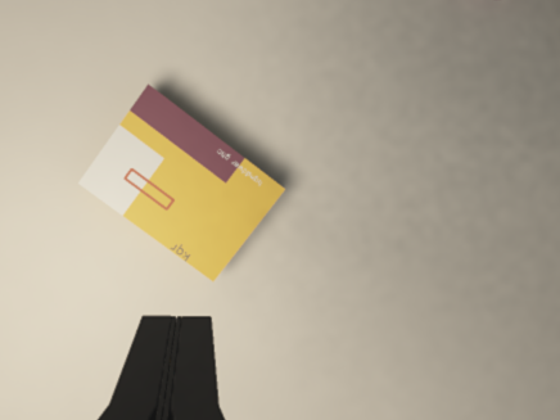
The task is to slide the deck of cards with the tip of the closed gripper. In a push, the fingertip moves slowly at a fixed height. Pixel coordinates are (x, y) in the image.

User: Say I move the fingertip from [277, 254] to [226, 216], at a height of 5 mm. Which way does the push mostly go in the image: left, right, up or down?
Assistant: left

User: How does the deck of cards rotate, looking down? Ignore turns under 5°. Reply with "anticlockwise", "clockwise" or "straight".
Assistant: straight
